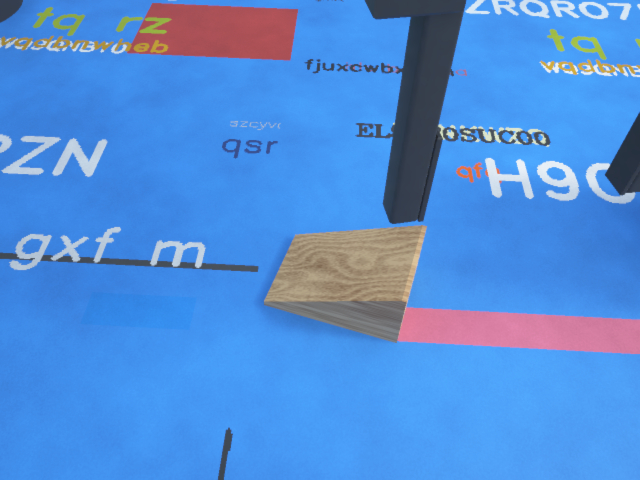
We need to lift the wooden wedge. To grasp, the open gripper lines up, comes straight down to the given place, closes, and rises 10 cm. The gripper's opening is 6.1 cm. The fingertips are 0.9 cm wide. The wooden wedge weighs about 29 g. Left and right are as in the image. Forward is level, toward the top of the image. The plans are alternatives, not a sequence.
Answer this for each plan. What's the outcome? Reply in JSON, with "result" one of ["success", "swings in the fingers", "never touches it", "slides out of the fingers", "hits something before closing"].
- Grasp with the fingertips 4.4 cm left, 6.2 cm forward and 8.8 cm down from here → {"result": "slides out of the fingers"}
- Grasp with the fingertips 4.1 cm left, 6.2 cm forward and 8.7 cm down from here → {"result": "slides out of the fingers"}
